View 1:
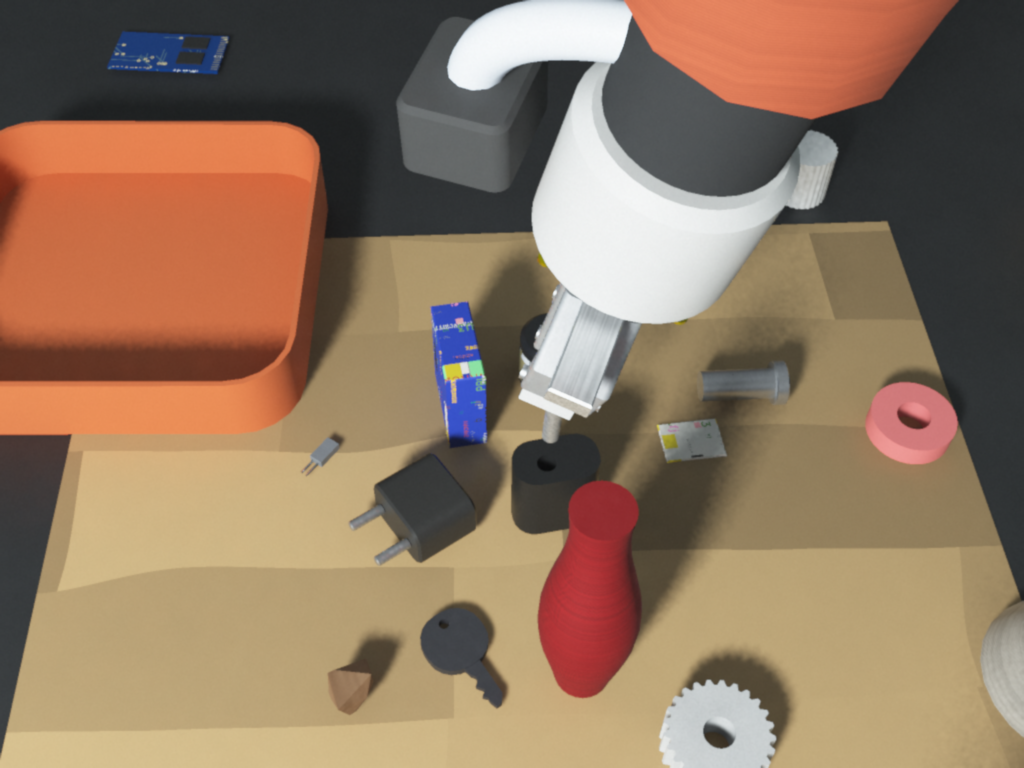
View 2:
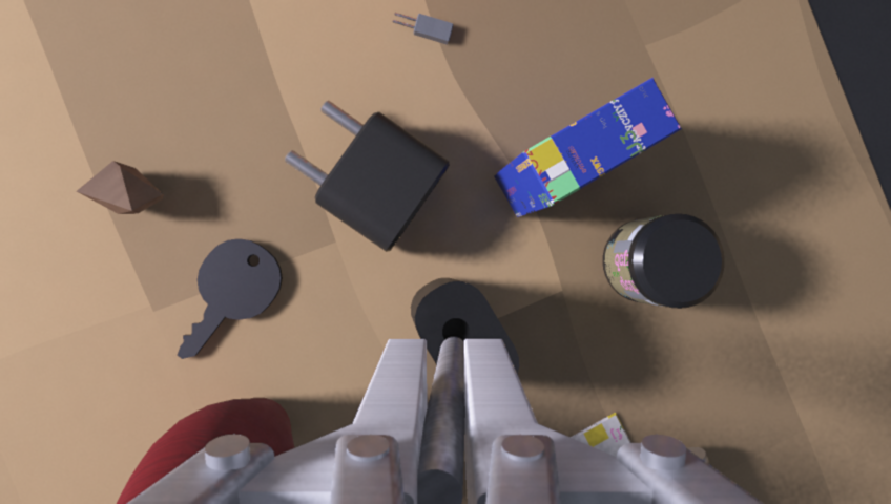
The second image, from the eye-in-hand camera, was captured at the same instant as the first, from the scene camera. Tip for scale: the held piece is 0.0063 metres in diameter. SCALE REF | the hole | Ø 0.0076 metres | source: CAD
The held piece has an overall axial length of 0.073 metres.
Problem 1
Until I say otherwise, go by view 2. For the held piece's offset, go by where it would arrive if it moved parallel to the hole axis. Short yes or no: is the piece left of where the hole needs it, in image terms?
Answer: Yes
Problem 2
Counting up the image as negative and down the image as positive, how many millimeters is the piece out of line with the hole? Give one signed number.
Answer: +1.6 mm
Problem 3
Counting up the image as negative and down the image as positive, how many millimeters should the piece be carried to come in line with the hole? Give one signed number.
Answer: -1.6 mm
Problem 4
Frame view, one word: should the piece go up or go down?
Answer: up
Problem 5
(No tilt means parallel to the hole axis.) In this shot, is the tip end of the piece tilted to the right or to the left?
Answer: It's tilted to the right.
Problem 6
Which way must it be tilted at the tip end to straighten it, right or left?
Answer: left
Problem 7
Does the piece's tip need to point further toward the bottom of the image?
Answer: Yes
